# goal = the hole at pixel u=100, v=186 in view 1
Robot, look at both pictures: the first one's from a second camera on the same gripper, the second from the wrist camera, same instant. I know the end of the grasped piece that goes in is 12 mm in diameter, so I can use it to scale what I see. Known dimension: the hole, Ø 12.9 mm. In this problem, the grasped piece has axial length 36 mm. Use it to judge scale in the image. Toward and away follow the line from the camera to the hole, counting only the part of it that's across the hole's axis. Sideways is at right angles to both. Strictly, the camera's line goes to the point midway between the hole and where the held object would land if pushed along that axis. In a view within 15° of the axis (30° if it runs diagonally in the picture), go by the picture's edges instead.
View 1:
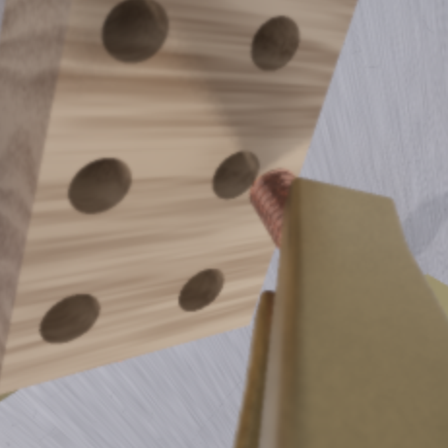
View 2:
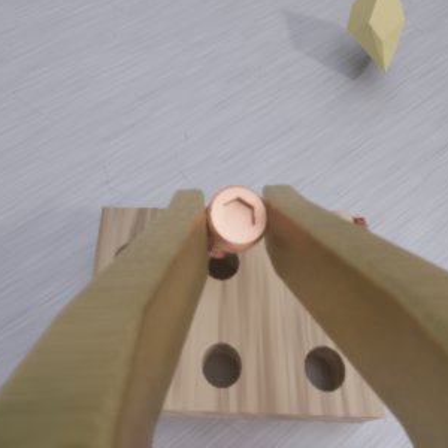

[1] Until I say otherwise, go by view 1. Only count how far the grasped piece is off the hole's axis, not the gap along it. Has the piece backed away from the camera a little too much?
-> Yes
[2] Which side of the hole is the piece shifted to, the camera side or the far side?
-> The far side, 27.1 mm.
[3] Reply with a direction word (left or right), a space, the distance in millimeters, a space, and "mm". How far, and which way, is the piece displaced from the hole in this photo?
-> right 25.6 mm
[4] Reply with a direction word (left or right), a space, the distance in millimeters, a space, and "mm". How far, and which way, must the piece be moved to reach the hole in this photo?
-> left 25.6 mm
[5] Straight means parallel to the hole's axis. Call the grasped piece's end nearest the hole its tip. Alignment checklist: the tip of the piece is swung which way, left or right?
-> right
